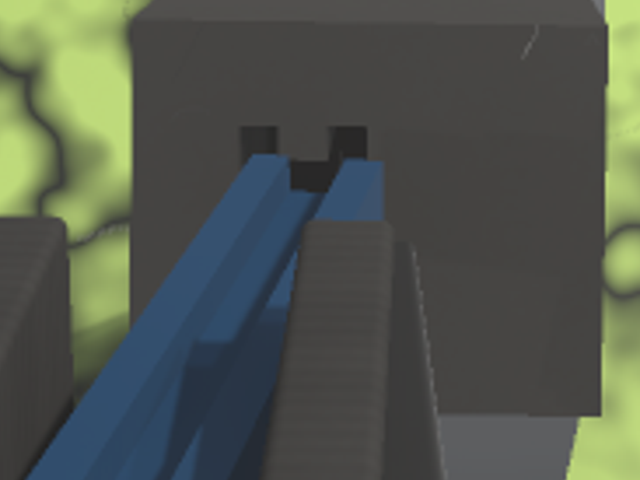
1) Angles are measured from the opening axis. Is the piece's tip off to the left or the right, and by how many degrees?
The right, 8°

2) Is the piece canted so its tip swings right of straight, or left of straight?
Right

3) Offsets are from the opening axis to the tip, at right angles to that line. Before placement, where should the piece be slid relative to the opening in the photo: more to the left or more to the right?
It should be slid more to the left.

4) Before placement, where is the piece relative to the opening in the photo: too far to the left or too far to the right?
It's too far to the right.

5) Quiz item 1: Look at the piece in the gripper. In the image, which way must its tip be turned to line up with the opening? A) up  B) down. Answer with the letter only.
B

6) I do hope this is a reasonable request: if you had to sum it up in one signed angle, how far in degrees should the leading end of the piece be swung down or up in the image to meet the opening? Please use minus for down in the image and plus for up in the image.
-7°
